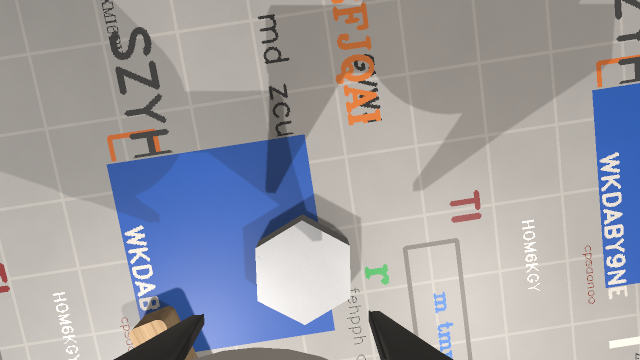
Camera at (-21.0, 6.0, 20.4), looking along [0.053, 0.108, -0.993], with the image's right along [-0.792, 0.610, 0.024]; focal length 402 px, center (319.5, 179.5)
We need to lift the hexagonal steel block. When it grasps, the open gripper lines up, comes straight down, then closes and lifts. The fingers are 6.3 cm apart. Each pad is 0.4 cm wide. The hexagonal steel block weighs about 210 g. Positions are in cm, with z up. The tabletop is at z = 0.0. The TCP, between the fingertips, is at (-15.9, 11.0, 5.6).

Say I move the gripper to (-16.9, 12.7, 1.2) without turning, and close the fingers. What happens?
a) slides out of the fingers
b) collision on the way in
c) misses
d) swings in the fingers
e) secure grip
b

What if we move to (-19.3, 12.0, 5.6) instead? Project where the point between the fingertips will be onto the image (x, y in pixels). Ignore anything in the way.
(371, 284)

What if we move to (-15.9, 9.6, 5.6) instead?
(263, 288)
